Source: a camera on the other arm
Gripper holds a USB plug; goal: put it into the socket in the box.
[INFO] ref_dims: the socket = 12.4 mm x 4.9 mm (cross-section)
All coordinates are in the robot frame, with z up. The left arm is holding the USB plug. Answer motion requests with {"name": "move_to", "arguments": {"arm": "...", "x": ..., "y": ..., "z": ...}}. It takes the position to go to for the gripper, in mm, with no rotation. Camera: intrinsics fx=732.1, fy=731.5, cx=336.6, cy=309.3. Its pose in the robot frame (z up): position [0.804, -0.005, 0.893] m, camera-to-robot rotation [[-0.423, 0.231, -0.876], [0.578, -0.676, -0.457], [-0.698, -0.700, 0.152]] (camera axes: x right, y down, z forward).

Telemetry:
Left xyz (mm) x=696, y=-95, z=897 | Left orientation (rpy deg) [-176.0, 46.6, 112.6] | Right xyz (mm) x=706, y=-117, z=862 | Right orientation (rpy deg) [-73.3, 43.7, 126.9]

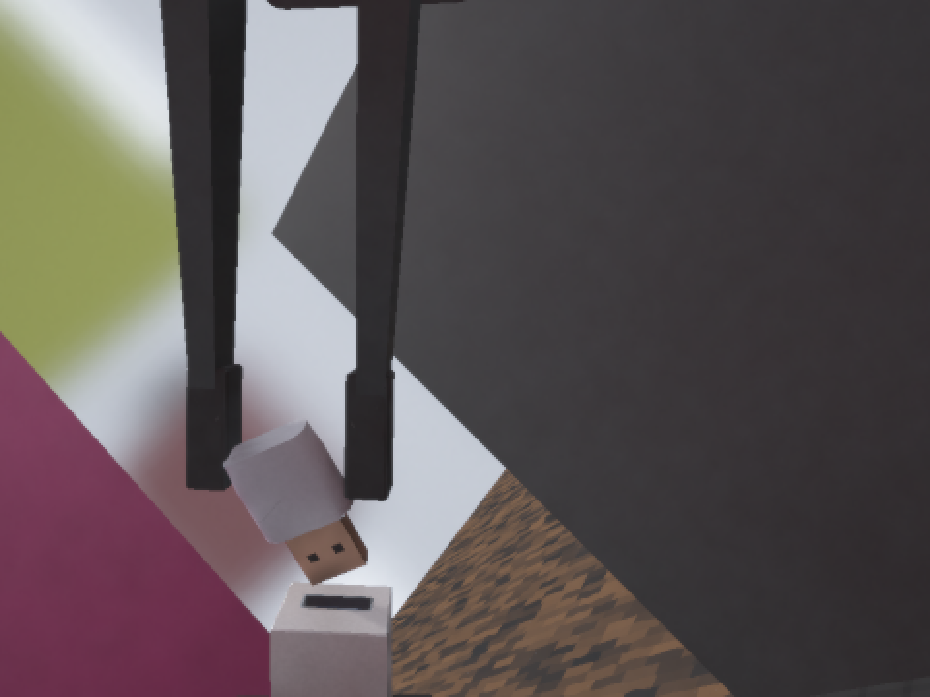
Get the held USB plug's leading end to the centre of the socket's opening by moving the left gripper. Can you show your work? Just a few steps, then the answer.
Now at x=696, y=-95, z=897
Move by x=5, y=-2, z=-4
x: 696 + 5 = 701
y: -95 - 2 = -97
z: 897 - 4 = 893
Answer: {"name": "move_to", "arguments": {"arm": "left", "x": 701, "y": -97, "z": 893}}
